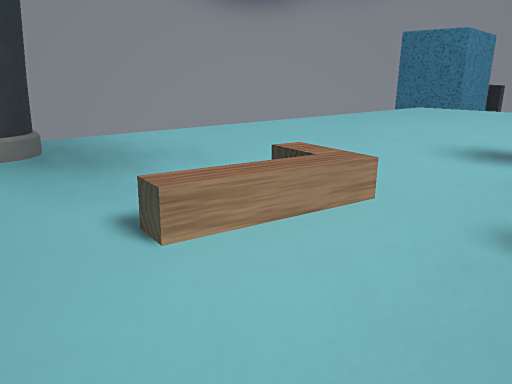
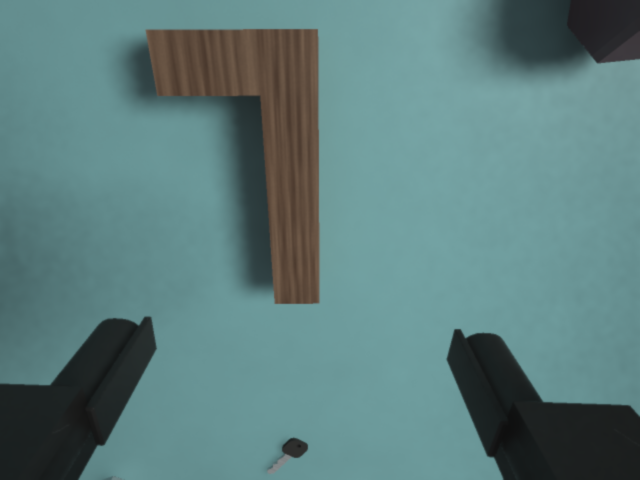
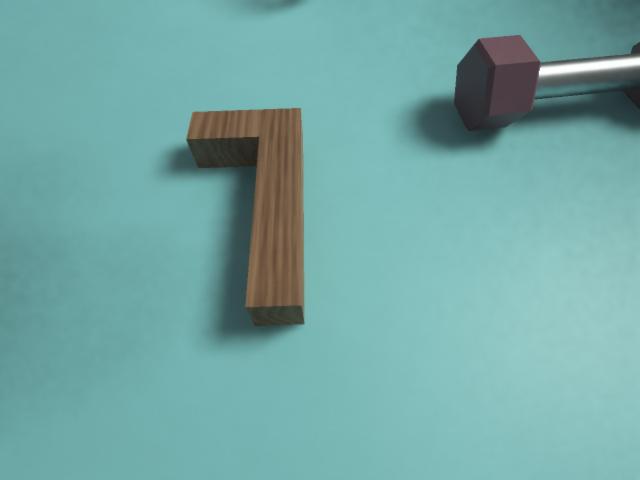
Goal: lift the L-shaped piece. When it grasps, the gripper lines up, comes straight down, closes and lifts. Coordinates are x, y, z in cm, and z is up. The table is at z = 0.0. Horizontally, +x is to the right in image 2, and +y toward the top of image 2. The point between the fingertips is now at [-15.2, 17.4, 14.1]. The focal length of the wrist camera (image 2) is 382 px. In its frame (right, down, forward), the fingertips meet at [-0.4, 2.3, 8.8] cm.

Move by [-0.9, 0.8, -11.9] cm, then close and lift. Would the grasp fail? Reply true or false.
false

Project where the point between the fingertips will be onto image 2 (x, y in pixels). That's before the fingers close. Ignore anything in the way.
[293, 165]

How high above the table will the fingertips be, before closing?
2.1 cm

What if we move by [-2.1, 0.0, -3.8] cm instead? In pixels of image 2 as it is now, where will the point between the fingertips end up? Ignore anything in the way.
[241, 257]

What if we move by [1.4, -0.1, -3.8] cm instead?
[350, 260]

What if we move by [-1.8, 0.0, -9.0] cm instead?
[268, 201]

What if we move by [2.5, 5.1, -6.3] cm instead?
[384, 80]
